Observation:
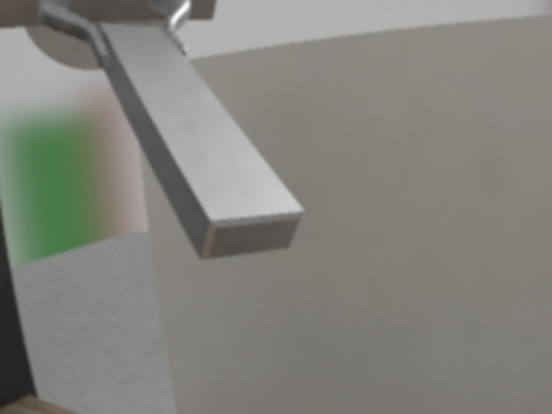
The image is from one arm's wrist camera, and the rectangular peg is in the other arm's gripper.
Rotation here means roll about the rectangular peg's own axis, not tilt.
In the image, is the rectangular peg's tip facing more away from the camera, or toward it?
Toward
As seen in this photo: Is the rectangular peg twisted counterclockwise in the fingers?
No
